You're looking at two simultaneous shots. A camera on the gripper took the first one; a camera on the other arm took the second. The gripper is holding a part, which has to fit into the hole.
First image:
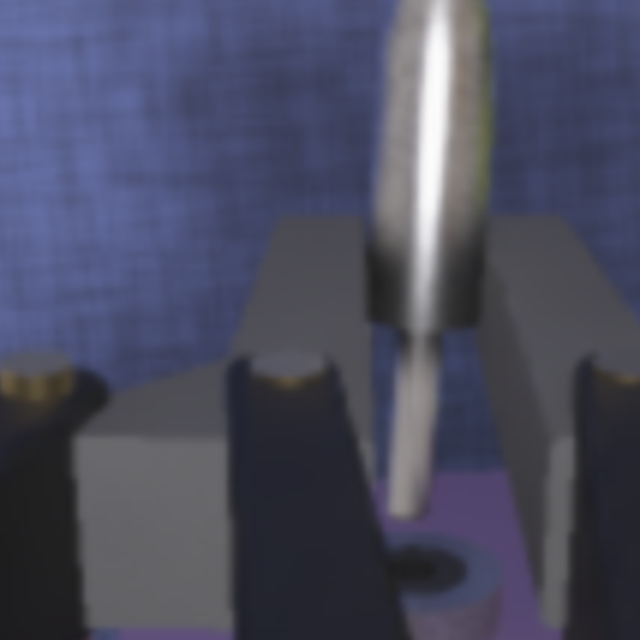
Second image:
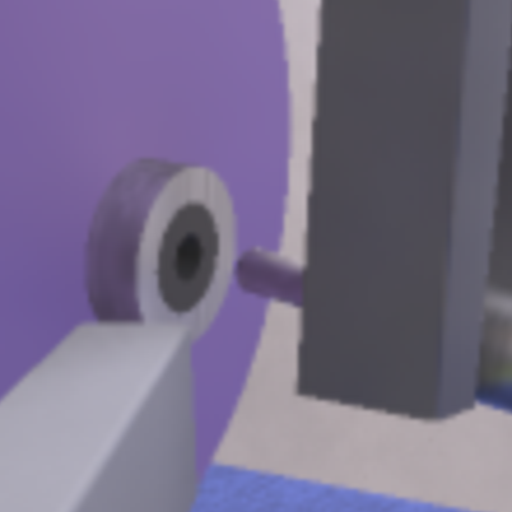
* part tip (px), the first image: (407, 516)
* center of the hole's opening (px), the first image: (412, 570)
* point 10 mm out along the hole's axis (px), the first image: (414, 469)
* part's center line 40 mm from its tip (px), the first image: (437, 62)
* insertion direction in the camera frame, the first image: [0.00, 0.97, 0.26]
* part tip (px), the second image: (245, 267)
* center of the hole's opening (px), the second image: (188, 257)
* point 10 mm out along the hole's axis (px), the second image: (287, 275)
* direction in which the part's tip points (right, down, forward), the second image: [-0.88, -0.27, 0.39]
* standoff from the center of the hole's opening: 5.5 mm
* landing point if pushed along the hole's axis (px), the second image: (191, 257)
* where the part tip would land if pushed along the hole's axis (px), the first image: (407, 570)
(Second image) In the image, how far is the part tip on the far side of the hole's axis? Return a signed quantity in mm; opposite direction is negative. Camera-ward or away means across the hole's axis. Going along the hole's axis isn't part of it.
0.5
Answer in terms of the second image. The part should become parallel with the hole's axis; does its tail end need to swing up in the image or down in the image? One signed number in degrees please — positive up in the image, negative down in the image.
6.2
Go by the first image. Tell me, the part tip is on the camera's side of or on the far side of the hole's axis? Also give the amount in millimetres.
0.0 mm
